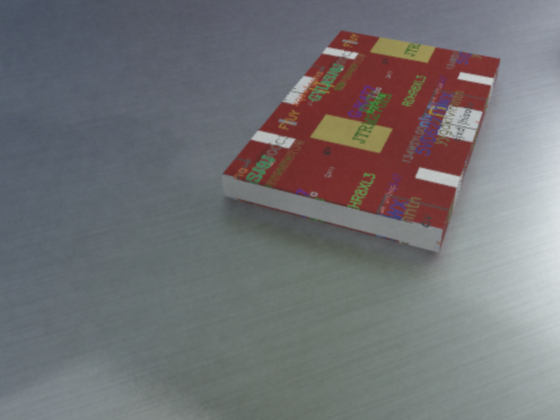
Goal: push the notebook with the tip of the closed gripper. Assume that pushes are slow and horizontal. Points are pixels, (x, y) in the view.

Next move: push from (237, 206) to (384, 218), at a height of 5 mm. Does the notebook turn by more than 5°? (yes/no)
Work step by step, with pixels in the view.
In the view, it goes mostly right.
The center of mass is at (380, 118).
The push's line passes below the center of mass.
Pushing right, below the center of mass, turns it counterclockwise.
Answer: yes
